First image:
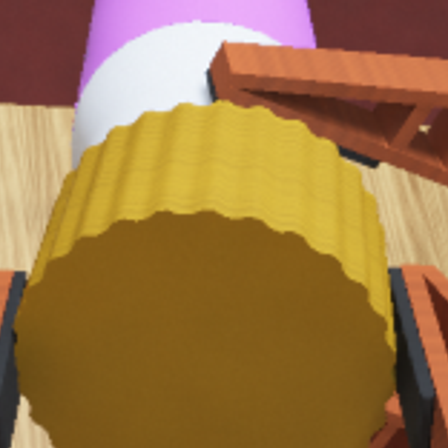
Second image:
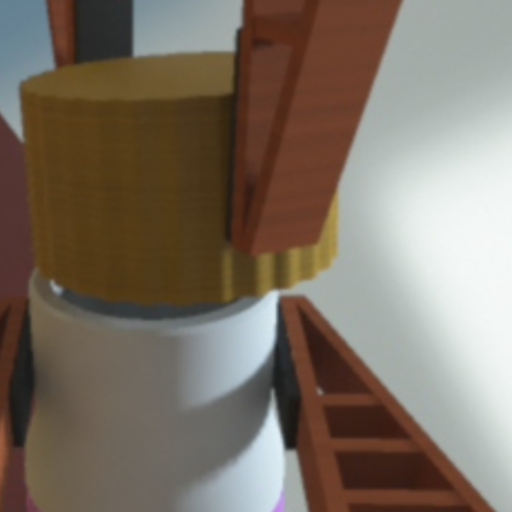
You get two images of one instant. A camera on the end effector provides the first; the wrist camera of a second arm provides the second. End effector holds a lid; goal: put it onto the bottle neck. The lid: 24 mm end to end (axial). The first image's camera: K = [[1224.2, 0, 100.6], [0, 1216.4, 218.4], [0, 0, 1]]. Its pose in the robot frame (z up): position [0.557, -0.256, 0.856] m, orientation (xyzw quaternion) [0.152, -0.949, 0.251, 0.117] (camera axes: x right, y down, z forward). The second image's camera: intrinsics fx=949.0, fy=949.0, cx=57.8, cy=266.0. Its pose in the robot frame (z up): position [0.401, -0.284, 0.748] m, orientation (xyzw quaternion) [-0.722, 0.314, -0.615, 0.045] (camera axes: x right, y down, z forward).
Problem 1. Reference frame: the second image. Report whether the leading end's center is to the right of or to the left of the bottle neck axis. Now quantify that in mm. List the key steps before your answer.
Leading end at x=182, y=249, bottle neck at x=151, y=274
Gap along the axis ≈ 3.4 mm
Pushed straight on, it lands at x=182, y=273
Its miss has a component of 30.6 px right
Scale that way ≈ 7.33 px/mm
Offset = 30.6 / 7.33 = 4.2 mm
Final answer: Right, 4.2 mm
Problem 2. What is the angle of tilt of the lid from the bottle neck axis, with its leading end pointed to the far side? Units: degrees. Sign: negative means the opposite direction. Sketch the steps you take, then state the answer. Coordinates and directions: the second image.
If it were straight, the lid would be seen about 67° from end-on
It's seen about 72° from end-on
Its back end leans 72 - 67 = 5° to the far side, so its leading end points to the near side
Final answer: -5
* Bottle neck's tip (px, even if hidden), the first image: x=203, y=261
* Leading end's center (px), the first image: x=214, y=249
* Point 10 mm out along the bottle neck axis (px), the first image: x=203, y=307
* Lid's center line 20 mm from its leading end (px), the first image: x=202, y=349
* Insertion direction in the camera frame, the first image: [0.06, -0.52, 0.85]
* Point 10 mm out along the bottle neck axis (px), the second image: x=151, y=206
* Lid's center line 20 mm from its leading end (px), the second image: x=177, y=103
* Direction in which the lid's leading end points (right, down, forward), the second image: [0.08, 0.94, 0.33]
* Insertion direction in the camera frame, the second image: [0.04, 0.92, 0.40]
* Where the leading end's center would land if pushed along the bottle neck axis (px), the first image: x=214, y=234
